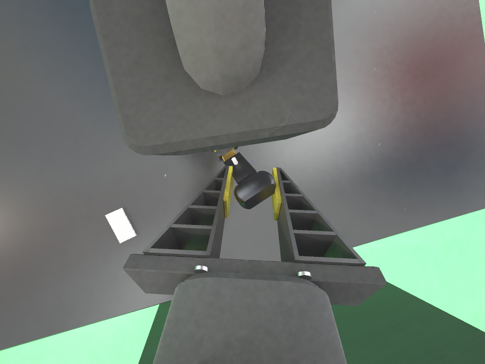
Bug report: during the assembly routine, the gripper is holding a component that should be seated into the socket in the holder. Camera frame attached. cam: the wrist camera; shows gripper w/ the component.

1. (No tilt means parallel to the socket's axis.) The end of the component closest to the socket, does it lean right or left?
It leans left.

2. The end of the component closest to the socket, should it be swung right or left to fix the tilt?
It should be swung right.

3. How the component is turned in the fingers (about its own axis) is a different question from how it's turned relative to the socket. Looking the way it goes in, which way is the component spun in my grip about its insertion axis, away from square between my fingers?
Counterclockwise

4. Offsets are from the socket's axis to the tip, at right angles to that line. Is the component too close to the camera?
Yes.

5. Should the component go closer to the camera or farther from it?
Farther

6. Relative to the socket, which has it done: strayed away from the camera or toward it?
toward

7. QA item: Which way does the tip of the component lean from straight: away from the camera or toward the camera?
The tip leans 16° away from the camera.

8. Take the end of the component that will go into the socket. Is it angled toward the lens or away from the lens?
Away from the lens

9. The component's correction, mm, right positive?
-3.0 mm

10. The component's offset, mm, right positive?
3.0 mm

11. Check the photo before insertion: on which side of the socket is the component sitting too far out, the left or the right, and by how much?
The right, 3.0 mm
